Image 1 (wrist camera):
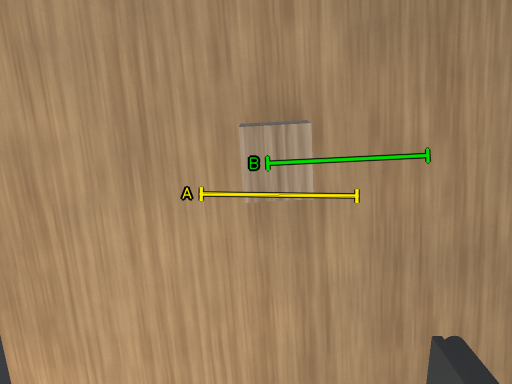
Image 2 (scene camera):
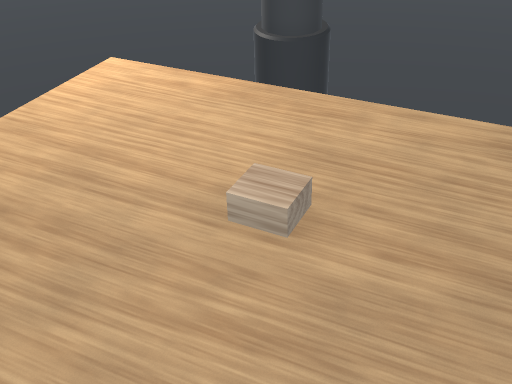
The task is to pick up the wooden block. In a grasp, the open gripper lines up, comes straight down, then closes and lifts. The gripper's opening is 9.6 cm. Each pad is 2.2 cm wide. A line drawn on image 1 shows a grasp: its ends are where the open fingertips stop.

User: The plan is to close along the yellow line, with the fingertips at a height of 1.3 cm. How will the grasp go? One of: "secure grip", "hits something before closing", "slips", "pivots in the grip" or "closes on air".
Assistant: secure grip
